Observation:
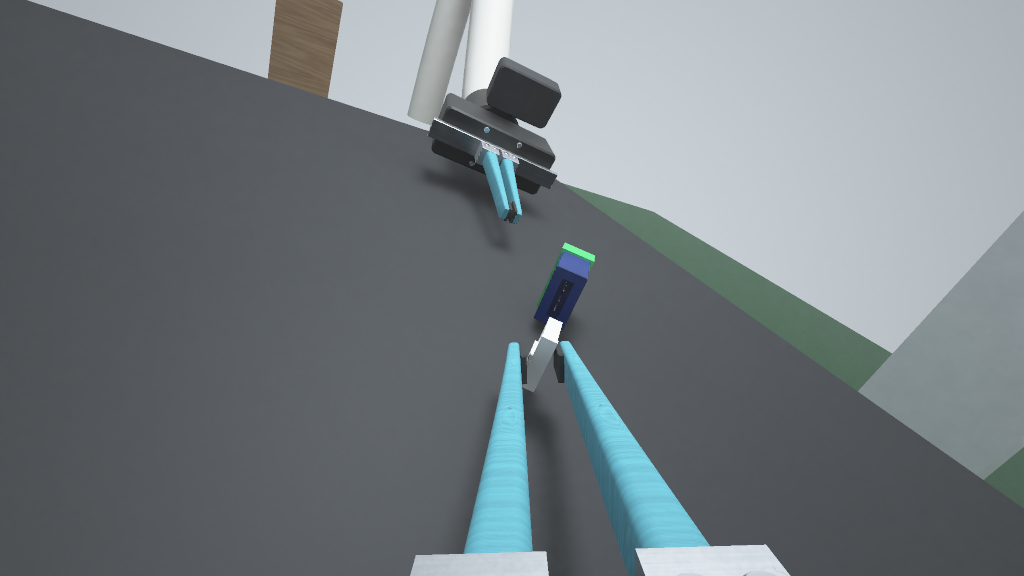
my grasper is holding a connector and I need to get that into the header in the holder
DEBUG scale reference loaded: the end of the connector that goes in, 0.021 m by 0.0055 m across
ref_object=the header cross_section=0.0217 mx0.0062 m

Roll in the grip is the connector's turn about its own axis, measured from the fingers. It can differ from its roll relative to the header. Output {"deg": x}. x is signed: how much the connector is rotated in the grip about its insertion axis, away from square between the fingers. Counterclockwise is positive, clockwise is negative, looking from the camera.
{"deg": -23}
